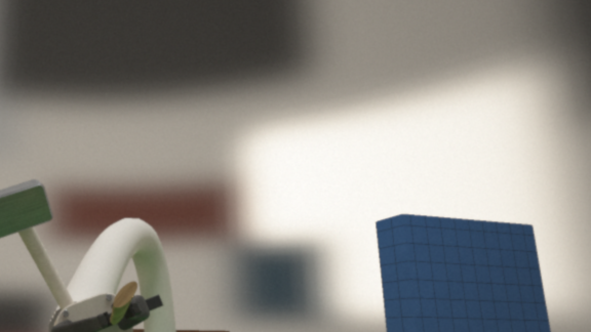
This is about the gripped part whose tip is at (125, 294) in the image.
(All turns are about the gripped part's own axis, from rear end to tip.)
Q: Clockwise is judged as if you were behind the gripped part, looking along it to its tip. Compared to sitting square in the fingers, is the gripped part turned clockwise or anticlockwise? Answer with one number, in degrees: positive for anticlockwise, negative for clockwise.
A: -27
